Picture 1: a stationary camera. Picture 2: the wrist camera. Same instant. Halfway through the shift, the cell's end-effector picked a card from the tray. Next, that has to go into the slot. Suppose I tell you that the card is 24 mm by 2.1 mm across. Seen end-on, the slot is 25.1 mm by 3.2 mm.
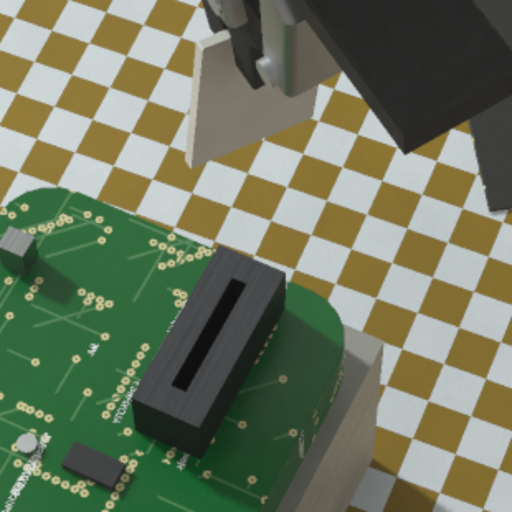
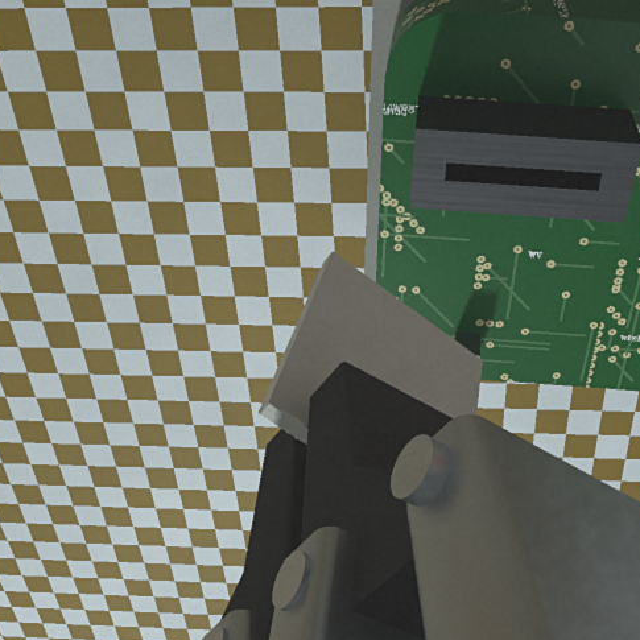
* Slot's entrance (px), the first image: (209, 334)
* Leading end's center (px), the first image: (249, 139)
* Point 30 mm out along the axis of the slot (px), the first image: (204, 251)
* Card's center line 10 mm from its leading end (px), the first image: (254, 103)
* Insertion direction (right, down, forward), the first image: [-0.01, 0.47, 0.88]
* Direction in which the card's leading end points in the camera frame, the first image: [-0.10, 0.51, 0.86]
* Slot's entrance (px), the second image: (522, 176)
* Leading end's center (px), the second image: (404, 311)
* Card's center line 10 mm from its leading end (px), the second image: (394, 354)
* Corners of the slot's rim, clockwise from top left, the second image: (446, 162), (602, 173), (598, 191), (444, 180)
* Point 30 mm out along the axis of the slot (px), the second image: (534, 275)
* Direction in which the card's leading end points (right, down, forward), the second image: [0.14, -0.58, 0.80]
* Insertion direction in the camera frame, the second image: [0.06, -0.63, 0.77]
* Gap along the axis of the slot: 41.2 mm
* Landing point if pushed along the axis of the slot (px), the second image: (416, 168)
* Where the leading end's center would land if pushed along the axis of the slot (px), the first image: (251, 261)
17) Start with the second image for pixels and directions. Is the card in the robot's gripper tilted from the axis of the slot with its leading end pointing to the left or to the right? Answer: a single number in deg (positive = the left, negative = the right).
-4.3
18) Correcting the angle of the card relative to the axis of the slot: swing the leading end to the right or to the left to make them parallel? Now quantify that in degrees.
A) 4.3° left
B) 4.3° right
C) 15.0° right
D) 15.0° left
A
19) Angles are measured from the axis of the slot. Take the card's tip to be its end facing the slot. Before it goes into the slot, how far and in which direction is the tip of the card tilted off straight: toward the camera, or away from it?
4.0° away from the camera
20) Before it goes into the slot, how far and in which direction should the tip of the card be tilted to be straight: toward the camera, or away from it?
4.0° toward the camera
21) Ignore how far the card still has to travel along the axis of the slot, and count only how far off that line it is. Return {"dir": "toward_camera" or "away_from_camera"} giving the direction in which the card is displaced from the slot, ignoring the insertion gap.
{"dir": "toward_camera"}
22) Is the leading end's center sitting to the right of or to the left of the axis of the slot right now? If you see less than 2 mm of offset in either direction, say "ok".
Left
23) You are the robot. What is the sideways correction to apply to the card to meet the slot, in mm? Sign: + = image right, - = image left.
+17.1 mm
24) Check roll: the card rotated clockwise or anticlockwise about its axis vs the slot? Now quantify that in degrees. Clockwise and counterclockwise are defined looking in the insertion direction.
33.7° clockwise
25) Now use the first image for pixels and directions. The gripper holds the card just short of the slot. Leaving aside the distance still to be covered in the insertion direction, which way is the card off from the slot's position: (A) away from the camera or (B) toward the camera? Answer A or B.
A
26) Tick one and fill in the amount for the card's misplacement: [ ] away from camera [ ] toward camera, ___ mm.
Away from camera, 15.1 mm
